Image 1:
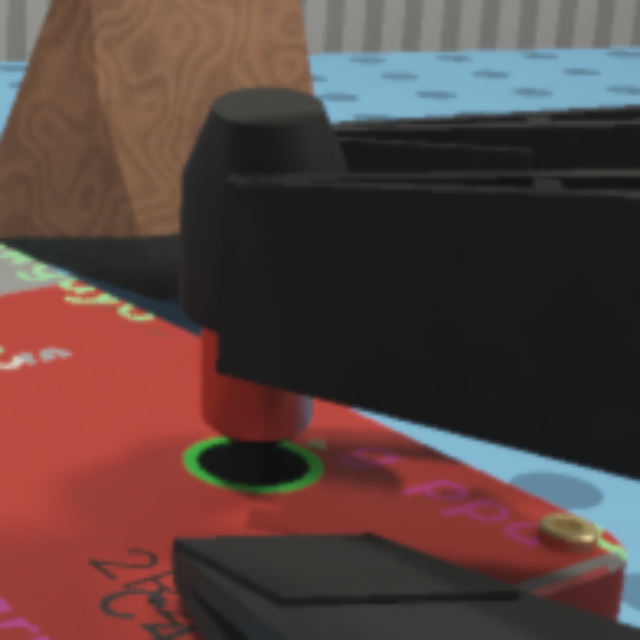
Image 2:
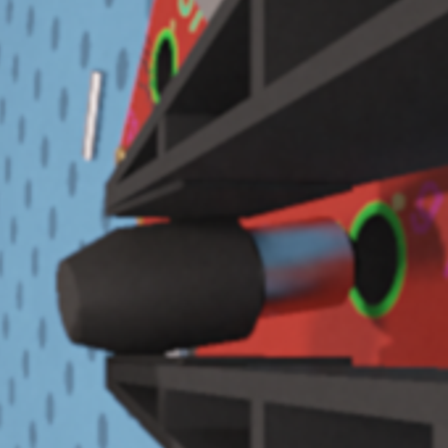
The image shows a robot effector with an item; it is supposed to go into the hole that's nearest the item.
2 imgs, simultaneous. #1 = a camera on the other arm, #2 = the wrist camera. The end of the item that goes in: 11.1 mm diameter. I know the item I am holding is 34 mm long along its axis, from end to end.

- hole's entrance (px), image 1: (252, 463)
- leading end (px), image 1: (255, 426)
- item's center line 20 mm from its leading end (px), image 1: (262, 246)
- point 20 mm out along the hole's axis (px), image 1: (264, 275)
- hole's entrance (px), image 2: (374, 259)
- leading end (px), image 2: (342, 259)
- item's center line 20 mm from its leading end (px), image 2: (183, 284)
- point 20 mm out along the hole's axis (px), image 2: (215, 258)
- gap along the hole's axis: 4.1 mm
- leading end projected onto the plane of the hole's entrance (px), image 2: (374, 259)
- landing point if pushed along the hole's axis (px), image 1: (253, 463)

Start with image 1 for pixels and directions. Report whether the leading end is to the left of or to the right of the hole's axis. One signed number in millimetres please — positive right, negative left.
0.0

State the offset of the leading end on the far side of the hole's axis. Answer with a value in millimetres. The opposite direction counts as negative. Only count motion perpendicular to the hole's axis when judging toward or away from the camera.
0.0

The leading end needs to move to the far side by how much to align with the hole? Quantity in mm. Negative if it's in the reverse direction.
0.0

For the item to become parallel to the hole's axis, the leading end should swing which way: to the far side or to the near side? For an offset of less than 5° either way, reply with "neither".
near side

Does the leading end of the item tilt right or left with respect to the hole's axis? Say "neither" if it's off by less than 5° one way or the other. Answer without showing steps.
neither
